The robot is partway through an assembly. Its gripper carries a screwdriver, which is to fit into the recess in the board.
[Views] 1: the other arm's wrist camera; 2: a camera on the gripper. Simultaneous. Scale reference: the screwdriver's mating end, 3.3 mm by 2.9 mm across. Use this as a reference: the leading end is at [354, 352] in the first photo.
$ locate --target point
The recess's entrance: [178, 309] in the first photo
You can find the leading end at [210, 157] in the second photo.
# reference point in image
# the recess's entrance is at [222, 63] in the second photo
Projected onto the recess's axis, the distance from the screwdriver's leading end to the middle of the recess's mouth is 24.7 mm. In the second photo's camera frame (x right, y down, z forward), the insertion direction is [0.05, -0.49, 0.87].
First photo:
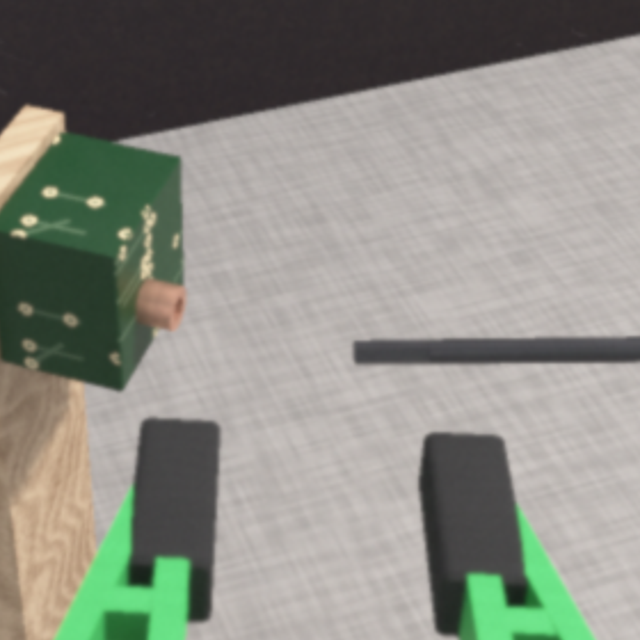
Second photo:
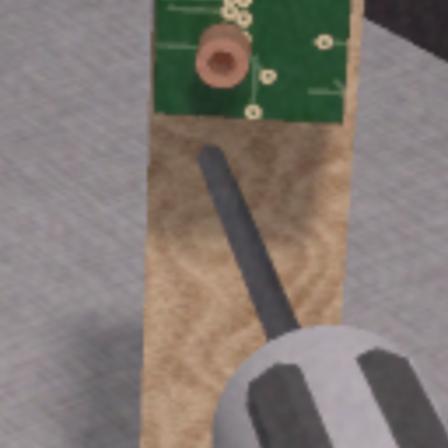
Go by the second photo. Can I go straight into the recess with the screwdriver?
Not yet. Tilt the screwdriver's rear end 9° to the left and 11° away from the viewer, pivoting on its leading end. Then push it straight in.
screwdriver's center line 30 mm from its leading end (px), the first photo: [589, 350]
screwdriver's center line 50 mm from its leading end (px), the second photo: [274, 310]
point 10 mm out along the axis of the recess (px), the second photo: [217, 98]
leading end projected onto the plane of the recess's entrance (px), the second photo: [223, 67]
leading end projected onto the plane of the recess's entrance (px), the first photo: [178, 310]
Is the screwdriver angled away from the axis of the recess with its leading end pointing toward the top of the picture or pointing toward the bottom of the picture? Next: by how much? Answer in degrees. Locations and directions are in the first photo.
down, 14°
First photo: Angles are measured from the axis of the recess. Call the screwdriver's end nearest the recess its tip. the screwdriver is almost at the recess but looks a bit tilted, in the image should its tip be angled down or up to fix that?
its tip should be angled up.
